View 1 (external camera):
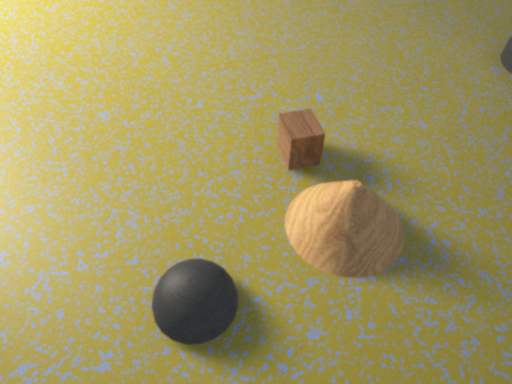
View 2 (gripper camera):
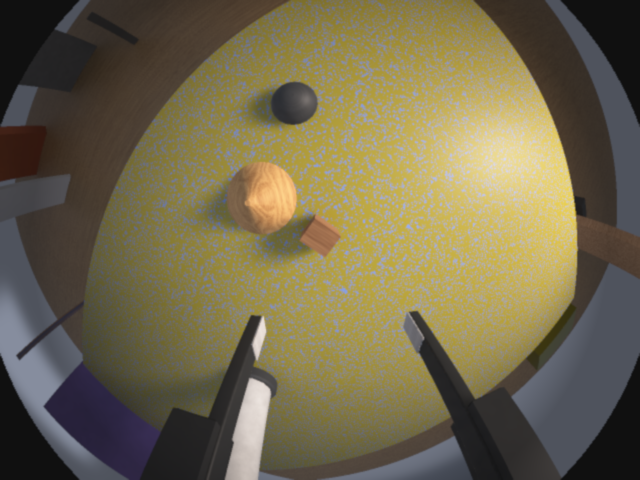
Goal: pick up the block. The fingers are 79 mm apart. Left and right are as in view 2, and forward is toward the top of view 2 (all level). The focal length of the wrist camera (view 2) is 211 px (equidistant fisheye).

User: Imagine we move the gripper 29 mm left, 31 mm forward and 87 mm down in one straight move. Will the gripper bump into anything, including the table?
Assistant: No.
